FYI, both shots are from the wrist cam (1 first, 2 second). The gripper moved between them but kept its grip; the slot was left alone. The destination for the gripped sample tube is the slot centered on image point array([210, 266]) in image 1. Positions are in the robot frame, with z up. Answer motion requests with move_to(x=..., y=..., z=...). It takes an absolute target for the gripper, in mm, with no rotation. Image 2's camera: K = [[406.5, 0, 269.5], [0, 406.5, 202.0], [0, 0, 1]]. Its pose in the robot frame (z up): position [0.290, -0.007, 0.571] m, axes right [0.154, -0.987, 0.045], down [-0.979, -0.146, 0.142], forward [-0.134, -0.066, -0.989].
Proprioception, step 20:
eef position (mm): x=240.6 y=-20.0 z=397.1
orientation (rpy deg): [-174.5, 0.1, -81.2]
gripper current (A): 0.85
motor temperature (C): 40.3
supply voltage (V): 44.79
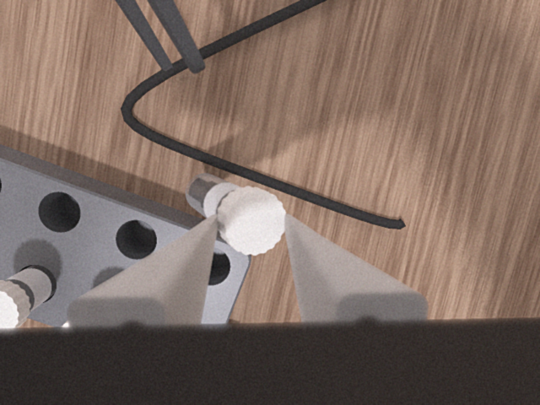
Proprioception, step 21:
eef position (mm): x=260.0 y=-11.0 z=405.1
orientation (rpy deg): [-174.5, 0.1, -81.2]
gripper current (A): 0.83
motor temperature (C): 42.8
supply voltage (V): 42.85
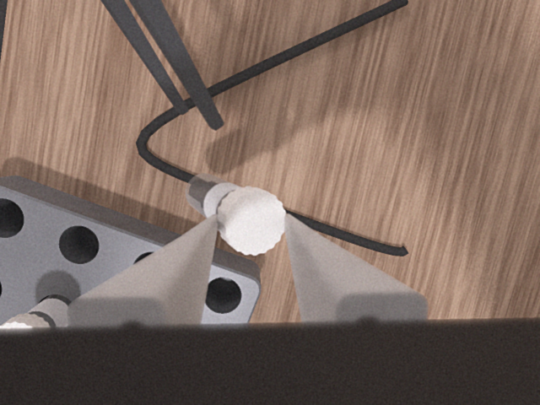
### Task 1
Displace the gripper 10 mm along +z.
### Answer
move_to(x=260.0, y=-11.0, z=415.1)

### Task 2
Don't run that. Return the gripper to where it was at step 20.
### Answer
move_to(x=240.6, y=-20.0, z=397.1)
